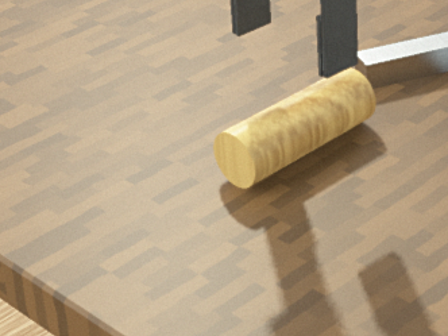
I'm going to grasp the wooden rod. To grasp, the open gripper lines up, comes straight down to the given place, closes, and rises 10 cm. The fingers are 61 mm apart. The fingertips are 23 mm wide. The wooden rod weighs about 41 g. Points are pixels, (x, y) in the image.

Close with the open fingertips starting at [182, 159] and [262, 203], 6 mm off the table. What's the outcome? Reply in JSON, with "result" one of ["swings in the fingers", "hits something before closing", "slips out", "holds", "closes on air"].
{"result": "holds"}
